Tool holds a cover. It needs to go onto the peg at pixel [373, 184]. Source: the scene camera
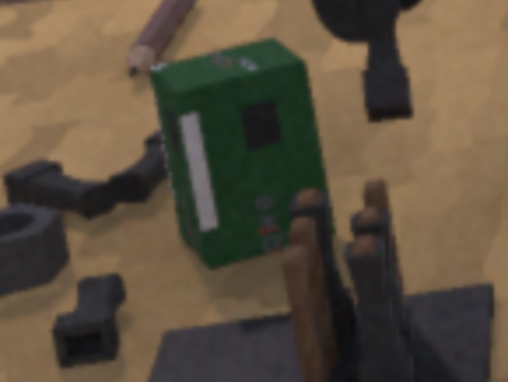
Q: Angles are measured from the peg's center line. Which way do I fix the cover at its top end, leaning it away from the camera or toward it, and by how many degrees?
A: Toward the camera, 33°
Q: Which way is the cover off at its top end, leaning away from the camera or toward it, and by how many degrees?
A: Away from the camera, 33°
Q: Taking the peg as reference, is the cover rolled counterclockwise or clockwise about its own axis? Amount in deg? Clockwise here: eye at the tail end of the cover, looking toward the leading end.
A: Hard to tell from this view: probably between 17° clockwise and 11° counterclockwise. A closer look or another angle would help.
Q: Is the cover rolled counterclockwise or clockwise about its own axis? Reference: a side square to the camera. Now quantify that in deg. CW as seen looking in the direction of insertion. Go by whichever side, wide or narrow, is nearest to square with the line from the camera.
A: Hard to tell from this view: probably between 5° clockwise and 23° counterclockwise. A closer look or another angle would help.
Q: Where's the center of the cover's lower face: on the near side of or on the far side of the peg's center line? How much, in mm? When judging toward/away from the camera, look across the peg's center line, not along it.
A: Hard to tell from this view: somewhere between 0 mm and 10 mm to the far side. I'd look again from closer, or from another side.
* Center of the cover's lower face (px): [389, 113]
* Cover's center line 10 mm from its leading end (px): [385, 70]
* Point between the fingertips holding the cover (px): [382, 25]
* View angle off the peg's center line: 71°
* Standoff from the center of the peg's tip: 13 mm
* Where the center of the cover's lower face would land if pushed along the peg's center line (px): [398, 168]
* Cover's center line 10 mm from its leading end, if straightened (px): [382, 70]
